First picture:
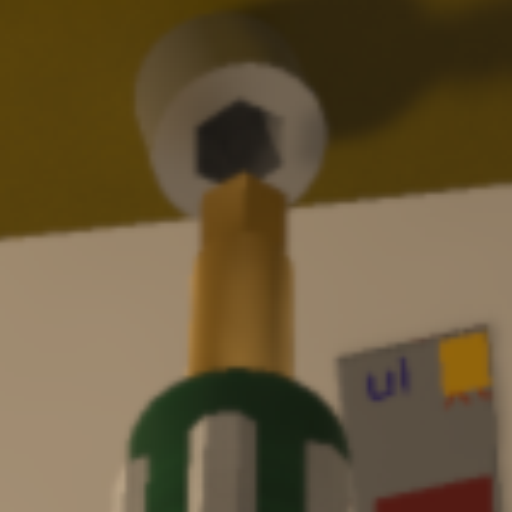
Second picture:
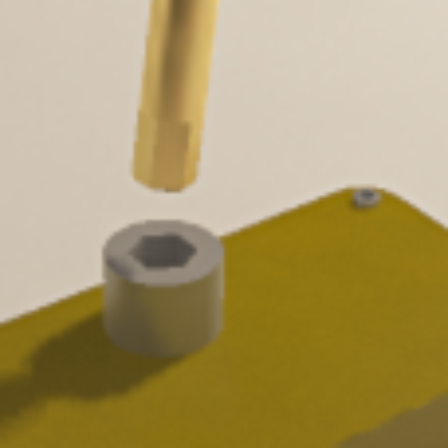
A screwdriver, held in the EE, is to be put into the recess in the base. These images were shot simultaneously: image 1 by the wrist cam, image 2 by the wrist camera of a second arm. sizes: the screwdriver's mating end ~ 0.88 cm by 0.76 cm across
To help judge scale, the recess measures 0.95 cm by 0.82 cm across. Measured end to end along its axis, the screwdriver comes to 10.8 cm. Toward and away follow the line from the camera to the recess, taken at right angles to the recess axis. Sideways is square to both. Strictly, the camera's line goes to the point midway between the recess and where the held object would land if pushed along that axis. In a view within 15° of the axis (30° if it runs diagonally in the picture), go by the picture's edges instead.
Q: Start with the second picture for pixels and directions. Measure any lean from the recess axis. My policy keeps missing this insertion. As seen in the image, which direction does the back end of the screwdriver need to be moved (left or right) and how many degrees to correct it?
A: Left, 7 degrees
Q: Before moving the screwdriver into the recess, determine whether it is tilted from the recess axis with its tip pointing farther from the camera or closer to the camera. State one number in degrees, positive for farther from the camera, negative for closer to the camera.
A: -10
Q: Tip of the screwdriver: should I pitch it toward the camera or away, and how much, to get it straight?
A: Away, 10°
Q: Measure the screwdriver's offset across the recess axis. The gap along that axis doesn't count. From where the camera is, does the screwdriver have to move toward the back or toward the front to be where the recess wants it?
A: front
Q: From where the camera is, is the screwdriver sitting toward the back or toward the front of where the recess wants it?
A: back
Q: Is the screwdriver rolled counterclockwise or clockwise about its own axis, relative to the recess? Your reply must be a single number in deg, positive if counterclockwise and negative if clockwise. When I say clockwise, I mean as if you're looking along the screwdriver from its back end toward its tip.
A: -1
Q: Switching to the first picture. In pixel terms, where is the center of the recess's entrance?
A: (239, 146)
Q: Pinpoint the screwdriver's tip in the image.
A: (244, 211)
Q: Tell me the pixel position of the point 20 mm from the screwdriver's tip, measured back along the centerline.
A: (241, 341)
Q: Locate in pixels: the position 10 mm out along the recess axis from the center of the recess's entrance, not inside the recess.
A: (260, 196)
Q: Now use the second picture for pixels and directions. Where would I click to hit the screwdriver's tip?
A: (163, 182)
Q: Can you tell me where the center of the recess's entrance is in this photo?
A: (162, 251)
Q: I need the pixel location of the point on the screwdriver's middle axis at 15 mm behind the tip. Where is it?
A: (176, 74)
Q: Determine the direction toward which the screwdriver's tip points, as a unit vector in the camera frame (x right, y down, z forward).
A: [-0.14, 0.92, 0.36]
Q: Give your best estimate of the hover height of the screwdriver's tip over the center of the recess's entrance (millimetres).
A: 9.5
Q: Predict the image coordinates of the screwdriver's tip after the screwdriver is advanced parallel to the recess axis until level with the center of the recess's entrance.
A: (164, 243)
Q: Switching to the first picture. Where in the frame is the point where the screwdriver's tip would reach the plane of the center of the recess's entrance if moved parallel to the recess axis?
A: (225, 163)
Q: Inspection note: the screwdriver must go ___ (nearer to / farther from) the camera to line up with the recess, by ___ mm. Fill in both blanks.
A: Nearer to, 1.1 mm
